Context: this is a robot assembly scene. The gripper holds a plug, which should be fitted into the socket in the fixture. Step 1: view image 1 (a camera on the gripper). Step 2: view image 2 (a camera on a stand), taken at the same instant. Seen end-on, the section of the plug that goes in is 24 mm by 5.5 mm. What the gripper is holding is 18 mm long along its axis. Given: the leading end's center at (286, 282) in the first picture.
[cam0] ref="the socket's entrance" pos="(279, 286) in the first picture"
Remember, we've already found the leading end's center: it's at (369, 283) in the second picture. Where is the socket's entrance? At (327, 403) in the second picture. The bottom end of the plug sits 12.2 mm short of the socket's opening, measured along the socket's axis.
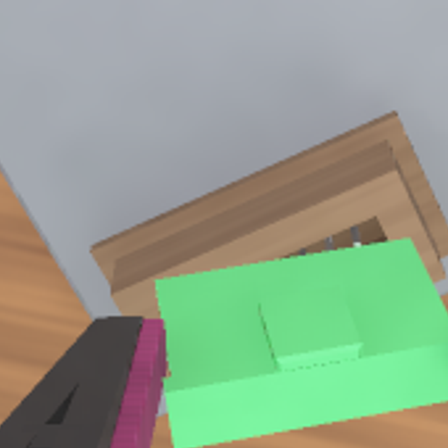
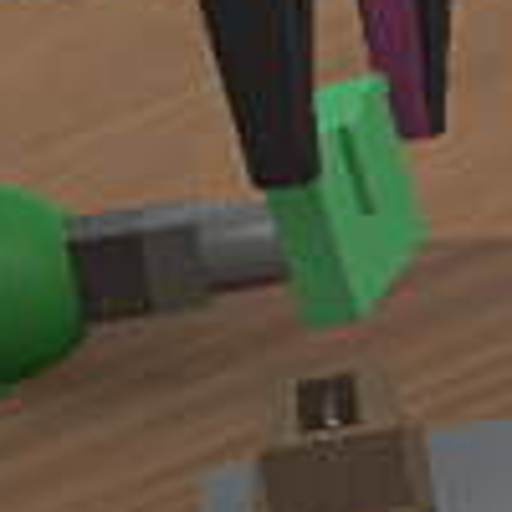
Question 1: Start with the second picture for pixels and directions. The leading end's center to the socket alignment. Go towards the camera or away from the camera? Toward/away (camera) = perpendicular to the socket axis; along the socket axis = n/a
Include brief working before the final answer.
The second picture: leading end at (369, 283), socket at (327, 403)
The first picture: leading end at (286, 282), socket at (279, 286)
Let g be the gap along the axis, d the offset away from the second picture's camera, and s the offset to the right in the second picture
s ≈ 6.1 mm
In the second picture it looks 11.2 mm out along the axis: 0.98 g + 0.22 d = 11.2
In the first picture it looks 0.6 mm across the axis (right is positive): -0.93 d - 0.37 s = 0.6
Solving: g = 12.1 mm, d = -3.1 mm
Final answer: away
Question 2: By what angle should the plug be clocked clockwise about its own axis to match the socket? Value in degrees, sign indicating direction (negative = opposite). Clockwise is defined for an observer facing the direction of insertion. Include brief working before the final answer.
Across its leading end, its midline runs from (343, 288) to (395, 279)
Matched to the socket, that would run from (342, 291) to (397, 276)
So it's rolled about 19° clockwise
Final answer: -19
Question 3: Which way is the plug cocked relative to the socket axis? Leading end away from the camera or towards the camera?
away
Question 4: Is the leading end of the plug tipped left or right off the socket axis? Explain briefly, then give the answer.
Leading end at (369, 283)
10 mm back along its center line: (341, 192)
If it were straight, that would be at (352, 188)
The difference has a component of 12.1 px left
At about 10.33 px/mm, that's 12.1 / 10.33 = 1.2 mm
Its back end leans asin(1.2 / 10) = 7° that way, so its leading end points right
Final answer: right
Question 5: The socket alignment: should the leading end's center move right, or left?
left
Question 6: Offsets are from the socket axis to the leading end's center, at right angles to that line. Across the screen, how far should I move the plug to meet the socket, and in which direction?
6.1 mm to the left
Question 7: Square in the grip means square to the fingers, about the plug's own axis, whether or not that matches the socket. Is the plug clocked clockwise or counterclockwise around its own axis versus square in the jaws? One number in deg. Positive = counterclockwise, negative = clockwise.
+4
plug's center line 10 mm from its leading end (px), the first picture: (305, 340)
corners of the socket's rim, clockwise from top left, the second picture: (296, 382), (354, 372), (360, 424), (299, 435)
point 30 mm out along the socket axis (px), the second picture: (275, 117)
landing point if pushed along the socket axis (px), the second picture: (390, 398)
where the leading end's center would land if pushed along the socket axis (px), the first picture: (280, 226)
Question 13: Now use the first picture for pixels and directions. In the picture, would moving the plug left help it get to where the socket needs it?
Yes
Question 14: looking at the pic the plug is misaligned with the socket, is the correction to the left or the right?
to the left
